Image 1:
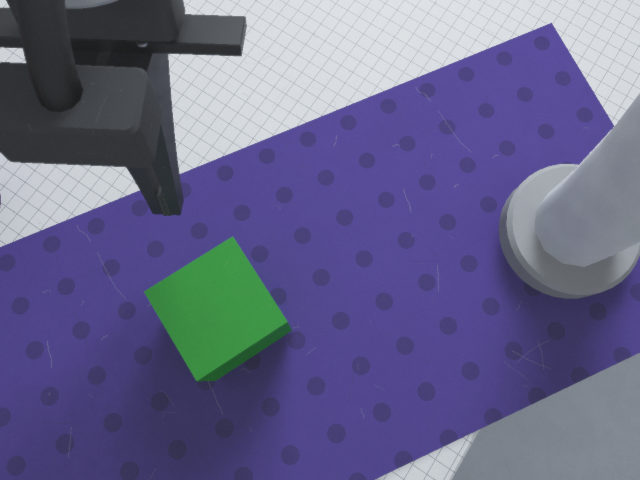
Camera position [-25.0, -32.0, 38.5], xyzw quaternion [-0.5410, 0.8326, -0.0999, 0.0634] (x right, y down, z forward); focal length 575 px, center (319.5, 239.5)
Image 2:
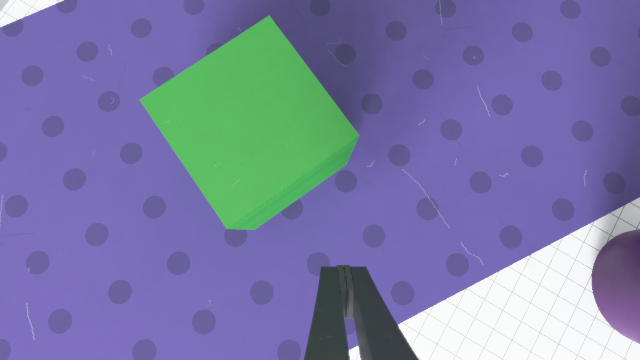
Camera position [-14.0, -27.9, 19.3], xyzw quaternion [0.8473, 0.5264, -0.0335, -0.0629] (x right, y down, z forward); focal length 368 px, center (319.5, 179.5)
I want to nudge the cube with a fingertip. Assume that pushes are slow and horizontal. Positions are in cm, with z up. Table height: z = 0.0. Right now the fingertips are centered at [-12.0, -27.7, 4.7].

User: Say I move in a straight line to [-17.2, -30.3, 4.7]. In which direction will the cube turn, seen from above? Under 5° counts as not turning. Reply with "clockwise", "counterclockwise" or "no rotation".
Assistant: clockwise
